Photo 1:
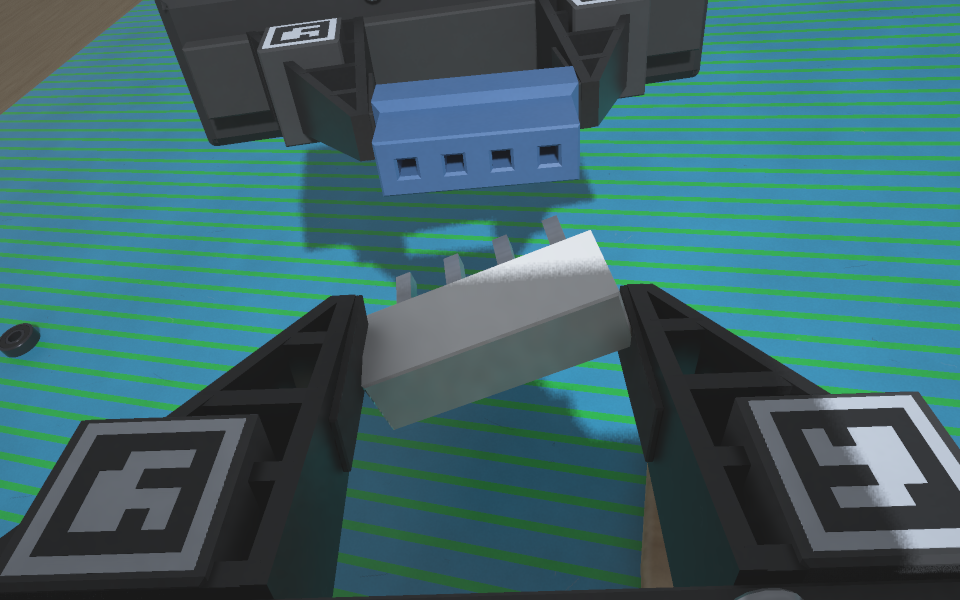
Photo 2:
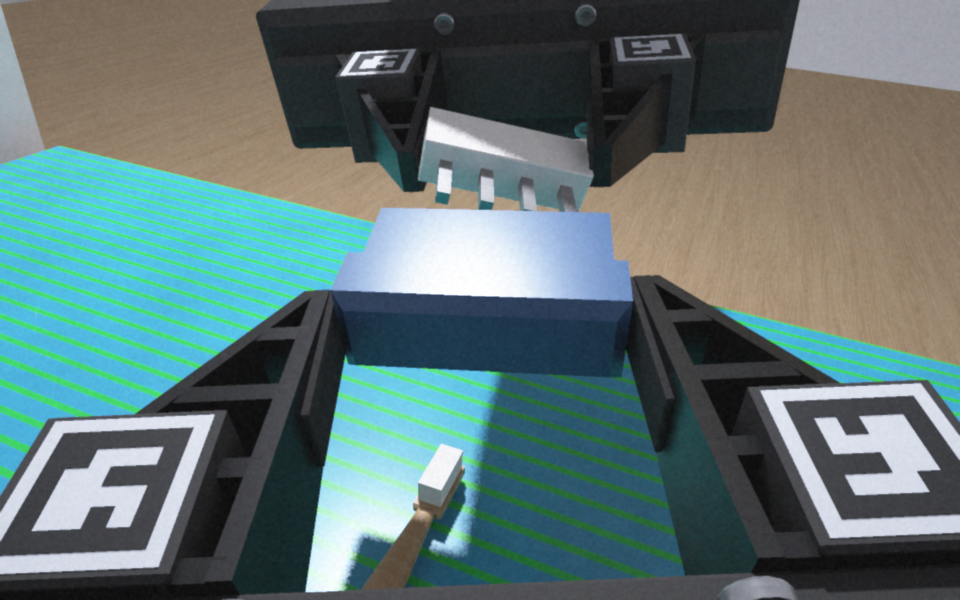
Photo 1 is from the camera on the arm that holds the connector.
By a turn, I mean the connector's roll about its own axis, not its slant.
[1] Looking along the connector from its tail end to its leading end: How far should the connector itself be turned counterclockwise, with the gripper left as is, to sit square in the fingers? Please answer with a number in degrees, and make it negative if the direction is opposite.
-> -19
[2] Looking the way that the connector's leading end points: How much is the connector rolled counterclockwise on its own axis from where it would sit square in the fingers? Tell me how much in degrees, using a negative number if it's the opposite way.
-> 19
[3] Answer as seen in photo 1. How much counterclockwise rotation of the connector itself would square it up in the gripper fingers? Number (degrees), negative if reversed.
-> -19
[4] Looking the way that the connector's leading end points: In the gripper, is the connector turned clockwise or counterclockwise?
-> counterclockwise
